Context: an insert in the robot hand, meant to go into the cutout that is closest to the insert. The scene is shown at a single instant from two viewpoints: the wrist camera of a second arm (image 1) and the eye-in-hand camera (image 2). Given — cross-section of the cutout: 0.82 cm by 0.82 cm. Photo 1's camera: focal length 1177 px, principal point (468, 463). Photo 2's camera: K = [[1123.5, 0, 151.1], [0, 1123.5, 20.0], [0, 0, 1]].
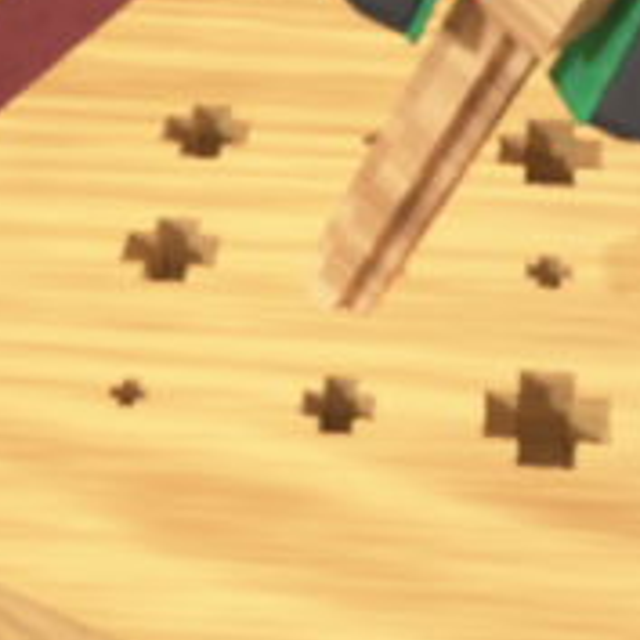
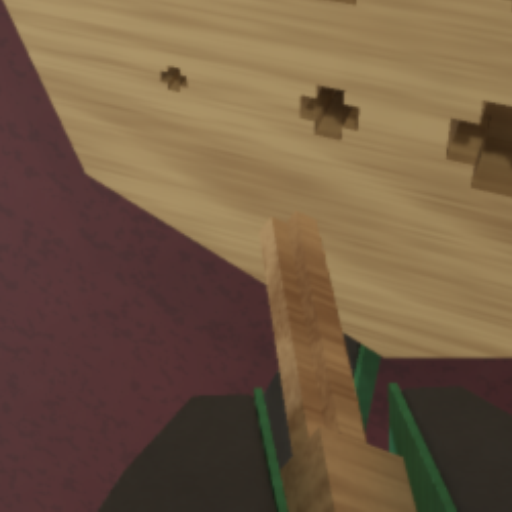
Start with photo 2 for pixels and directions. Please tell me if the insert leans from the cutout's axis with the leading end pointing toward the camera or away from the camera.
away

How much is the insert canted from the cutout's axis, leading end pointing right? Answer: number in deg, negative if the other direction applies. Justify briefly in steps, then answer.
Leading end at (290, 235)
30 mm back along its center line: (328, 438)
If it were straight, that would be at (195, 417)
The difference has a component of 126.5 px right
At about 10.36 px/mm, that's 126.5 / 10.36 = 12.2 mm
Its tail end leans asin(12.2 / 30) = 24° that way, so its leading end points left
Final answer: -24

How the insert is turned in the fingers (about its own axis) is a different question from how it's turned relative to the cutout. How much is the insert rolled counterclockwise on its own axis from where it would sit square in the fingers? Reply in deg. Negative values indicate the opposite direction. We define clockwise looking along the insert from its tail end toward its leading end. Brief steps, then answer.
Across its leading end, its midline runs from (265, 224) to (315, 245)
Square in the fingers, that would run from (260, 236) to (319, 234)
So it's rolled about 30° clockwise
Final answer: -30

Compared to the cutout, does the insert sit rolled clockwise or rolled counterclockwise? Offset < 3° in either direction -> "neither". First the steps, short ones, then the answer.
Across its leading end, its midline runs from (265, 224) to (315, 245)
Matched to the cutout, that would run from (260, 236) to (319, 234)
So it's rolled about 30° clockwise
Final answer: clockwise

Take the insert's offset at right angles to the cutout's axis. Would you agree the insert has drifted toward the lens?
No

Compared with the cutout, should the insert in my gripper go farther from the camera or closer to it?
It should go closer to the camera.

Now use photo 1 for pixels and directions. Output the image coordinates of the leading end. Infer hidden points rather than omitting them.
(339, 288)

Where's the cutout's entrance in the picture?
(338, 404)

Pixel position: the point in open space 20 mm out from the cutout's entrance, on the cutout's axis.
(327, 270)

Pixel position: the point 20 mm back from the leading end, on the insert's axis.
(434, 133)

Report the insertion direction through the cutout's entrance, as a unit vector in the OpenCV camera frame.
[-0.04, 0.61, 0.80]

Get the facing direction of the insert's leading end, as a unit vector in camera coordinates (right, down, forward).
[-0.46, 0.52, 0.72]

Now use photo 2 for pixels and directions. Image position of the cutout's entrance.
(329, 112)

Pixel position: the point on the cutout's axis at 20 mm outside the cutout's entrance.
(281, 199)

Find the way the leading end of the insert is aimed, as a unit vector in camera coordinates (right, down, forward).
[-0.02, -0.50, 0.87]

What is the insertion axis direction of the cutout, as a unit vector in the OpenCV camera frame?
[0.41, -0.46, 0.78]

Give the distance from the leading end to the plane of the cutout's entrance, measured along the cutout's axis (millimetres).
21.5 mm

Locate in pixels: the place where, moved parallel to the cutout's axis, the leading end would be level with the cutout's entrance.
(340, 138)

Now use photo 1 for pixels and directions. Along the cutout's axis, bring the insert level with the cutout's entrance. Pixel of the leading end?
(349, 433)

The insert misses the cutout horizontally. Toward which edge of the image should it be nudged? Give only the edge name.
left

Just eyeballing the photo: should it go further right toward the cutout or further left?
It should go further left.
